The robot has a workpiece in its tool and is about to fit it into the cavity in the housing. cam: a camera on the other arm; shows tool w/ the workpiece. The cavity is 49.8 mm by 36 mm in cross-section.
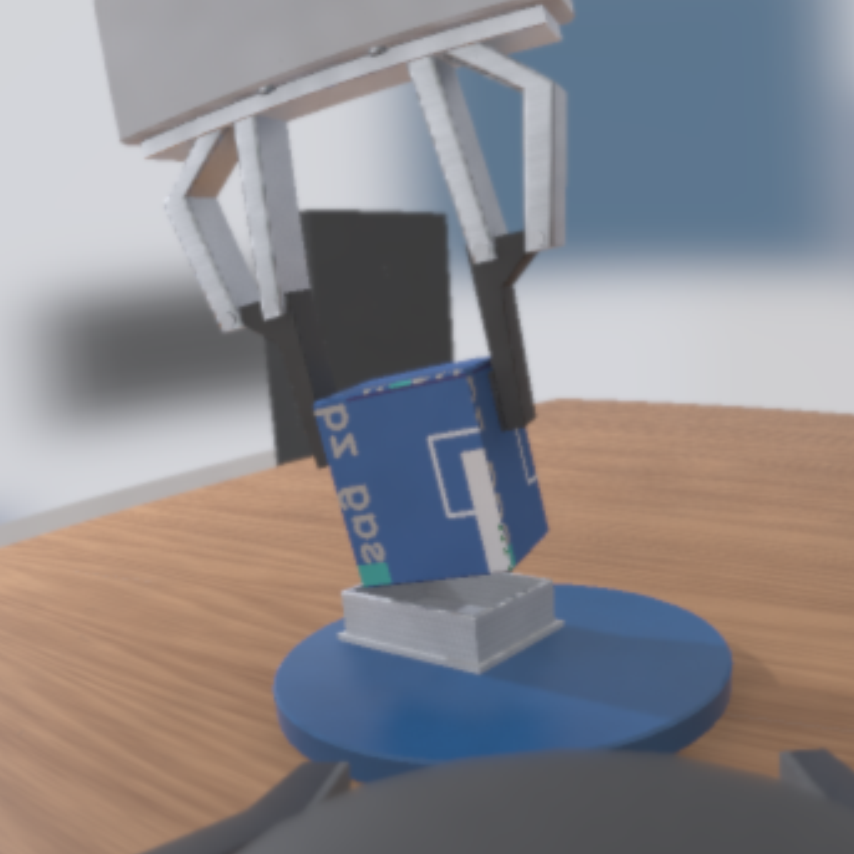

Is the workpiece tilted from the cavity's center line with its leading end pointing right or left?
right
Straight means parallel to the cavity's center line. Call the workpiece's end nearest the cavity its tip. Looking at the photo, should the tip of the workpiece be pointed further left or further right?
It should be pointed further left.
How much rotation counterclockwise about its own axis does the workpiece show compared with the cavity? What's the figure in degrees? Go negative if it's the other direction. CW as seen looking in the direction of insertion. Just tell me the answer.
16.1
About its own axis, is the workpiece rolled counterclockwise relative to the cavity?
yes
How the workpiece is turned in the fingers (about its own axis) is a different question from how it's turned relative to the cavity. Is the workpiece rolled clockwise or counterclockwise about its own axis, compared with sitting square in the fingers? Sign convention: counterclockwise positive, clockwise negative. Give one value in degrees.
-6.5
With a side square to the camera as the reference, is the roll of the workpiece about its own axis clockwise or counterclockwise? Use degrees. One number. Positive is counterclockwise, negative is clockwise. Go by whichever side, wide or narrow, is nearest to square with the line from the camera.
-26.8
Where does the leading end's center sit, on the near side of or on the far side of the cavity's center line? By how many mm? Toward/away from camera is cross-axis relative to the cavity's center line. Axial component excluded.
Hard to tell from this view: somewhere between 7 mm to the near side and 4 mm to the far side. I'd look again from closer, or from another side.
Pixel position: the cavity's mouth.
(446, 585)
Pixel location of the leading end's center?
(458, 560)
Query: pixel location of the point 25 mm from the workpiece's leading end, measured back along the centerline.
(438, 482)
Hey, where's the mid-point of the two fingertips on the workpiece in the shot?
(425, 442)
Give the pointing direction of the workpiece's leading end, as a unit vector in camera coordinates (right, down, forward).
[0.21, 0.92, 0.34]
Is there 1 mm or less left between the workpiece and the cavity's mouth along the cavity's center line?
no
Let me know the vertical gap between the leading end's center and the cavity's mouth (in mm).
9 mm
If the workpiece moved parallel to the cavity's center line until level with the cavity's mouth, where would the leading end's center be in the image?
(460, 588)
